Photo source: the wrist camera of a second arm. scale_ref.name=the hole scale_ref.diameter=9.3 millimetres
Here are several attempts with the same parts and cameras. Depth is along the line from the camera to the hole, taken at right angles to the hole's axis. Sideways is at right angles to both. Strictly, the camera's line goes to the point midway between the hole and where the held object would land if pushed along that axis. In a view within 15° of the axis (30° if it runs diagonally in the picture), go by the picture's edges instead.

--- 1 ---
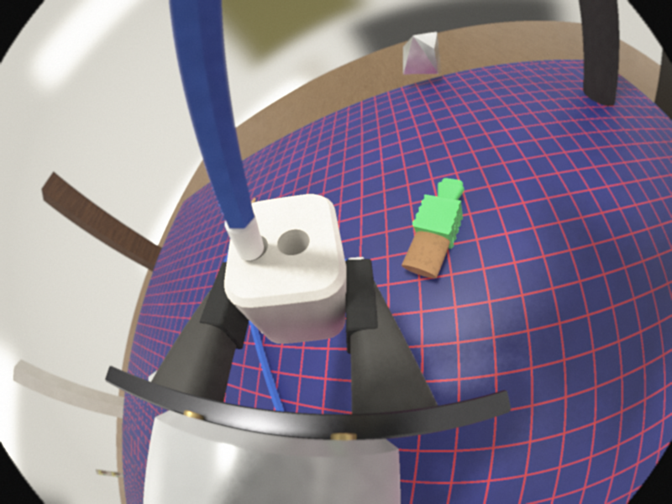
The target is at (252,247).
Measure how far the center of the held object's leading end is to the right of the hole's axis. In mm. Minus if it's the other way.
-0.8
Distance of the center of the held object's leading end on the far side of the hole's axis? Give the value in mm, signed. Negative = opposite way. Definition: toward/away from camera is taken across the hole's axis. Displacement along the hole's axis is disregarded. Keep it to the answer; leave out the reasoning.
-1.8
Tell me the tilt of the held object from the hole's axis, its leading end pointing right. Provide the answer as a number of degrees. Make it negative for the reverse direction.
-4
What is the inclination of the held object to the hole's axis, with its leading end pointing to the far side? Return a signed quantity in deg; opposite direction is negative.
7
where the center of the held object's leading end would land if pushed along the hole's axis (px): (252,252)

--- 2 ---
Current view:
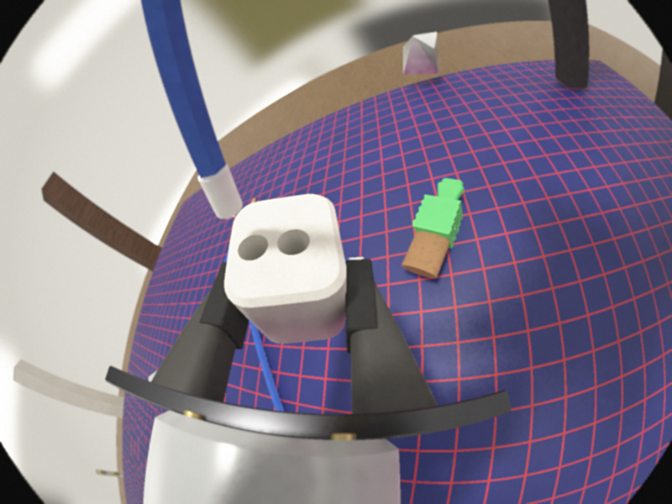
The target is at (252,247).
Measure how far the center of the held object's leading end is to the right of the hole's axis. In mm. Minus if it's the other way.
-1.2
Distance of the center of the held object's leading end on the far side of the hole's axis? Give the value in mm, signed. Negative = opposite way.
5.0
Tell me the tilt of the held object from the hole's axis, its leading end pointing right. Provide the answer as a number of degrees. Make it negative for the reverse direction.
0
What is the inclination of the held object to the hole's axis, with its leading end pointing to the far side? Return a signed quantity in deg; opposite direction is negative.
0
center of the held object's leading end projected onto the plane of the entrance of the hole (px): (243,237)

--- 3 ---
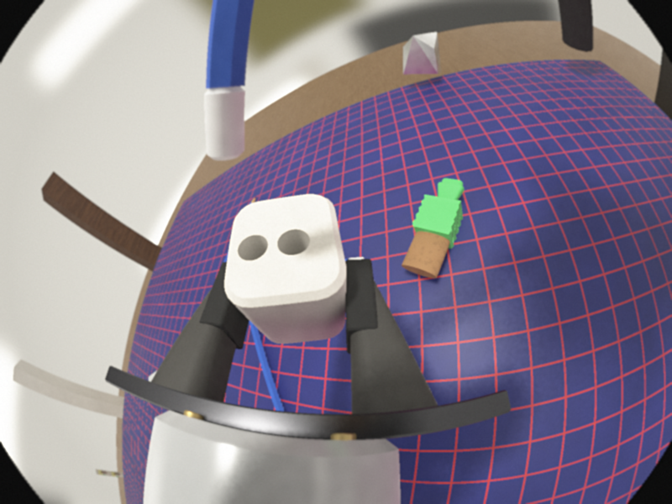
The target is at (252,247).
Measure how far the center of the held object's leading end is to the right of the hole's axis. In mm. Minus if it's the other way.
2.5
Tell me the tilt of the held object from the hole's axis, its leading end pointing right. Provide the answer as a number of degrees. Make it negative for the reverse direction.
-16
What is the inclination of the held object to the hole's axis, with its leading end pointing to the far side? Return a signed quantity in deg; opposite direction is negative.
-8
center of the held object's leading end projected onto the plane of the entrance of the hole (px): (261,245)

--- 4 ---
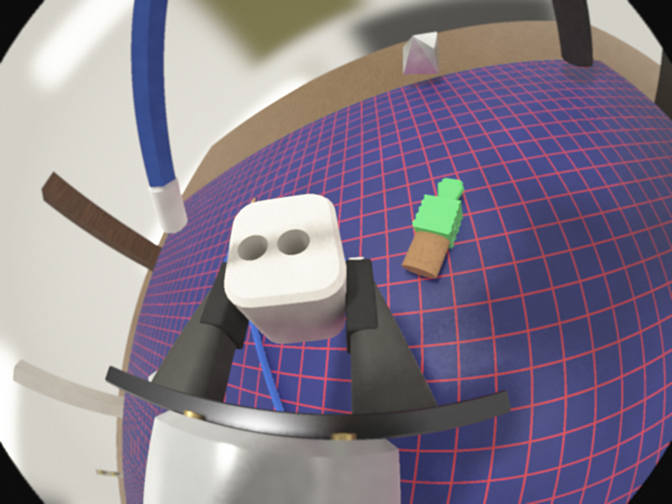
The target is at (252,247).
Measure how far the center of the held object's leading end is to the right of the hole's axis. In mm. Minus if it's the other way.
-15.2
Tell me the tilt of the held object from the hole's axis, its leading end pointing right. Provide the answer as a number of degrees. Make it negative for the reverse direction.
-15
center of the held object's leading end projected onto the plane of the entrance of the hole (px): (197,256)

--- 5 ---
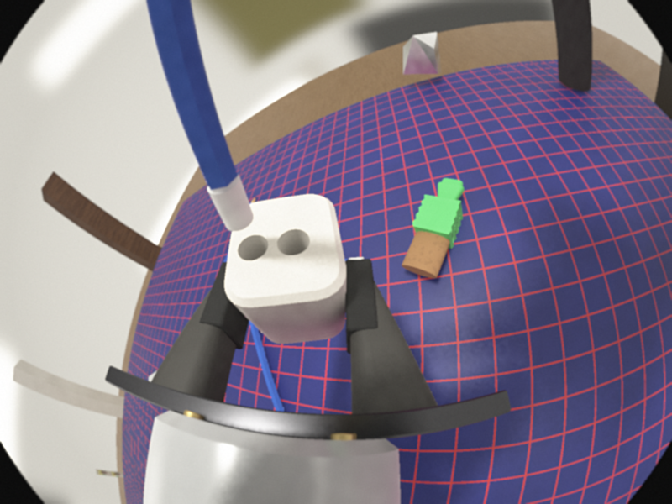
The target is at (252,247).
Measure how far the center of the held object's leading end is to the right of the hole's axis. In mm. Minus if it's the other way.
0.0
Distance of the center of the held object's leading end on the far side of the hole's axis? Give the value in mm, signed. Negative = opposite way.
0.0
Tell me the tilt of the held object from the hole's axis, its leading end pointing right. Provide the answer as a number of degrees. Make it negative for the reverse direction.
0
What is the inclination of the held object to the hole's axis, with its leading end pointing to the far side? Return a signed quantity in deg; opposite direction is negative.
0
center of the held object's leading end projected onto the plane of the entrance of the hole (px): (252,247)

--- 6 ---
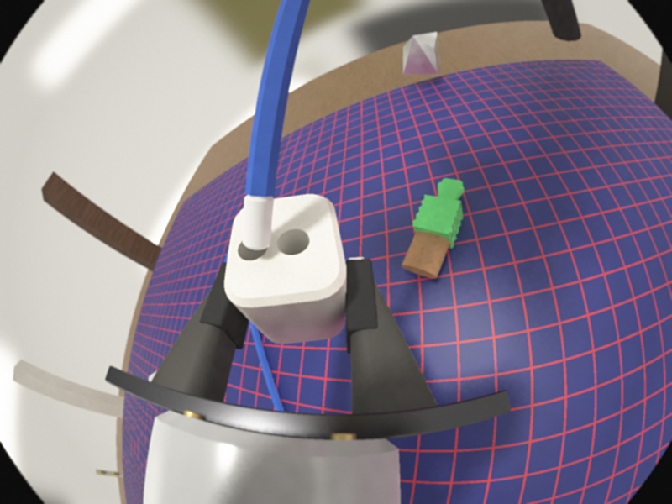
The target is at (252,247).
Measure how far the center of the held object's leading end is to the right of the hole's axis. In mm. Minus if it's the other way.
1.2
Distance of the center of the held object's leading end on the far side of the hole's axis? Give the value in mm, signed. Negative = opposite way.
-2.6
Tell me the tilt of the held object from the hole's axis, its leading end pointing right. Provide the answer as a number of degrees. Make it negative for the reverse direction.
-26
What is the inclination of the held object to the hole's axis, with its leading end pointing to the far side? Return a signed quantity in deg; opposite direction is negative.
-24
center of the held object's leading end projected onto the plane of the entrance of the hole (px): (259,251)

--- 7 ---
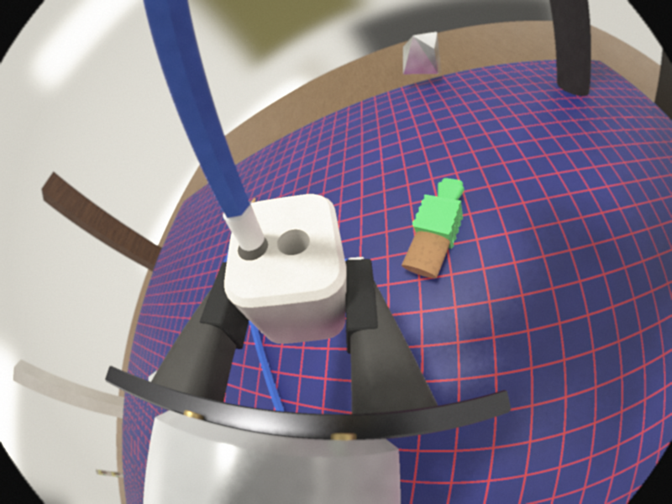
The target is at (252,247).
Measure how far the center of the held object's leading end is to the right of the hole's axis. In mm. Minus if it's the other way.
0.7
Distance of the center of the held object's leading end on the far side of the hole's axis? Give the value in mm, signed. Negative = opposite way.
1.1
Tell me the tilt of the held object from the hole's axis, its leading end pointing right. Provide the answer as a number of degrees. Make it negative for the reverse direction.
1
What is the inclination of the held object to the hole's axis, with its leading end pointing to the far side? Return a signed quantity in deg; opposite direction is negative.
1
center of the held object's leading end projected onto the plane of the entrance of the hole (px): (253,243)

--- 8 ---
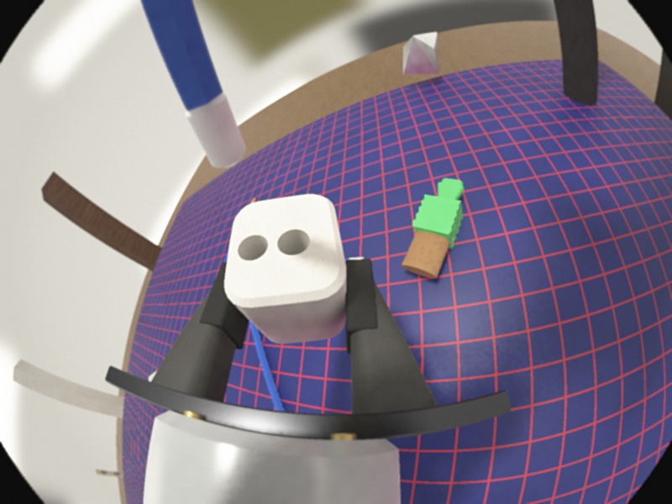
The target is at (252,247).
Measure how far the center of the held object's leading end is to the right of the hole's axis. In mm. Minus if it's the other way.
3.1
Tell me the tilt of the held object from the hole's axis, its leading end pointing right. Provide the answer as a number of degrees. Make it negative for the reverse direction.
6
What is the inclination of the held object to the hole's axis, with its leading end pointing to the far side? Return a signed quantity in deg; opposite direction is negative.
5
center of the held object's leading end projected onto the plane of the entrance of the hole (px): (264,246)
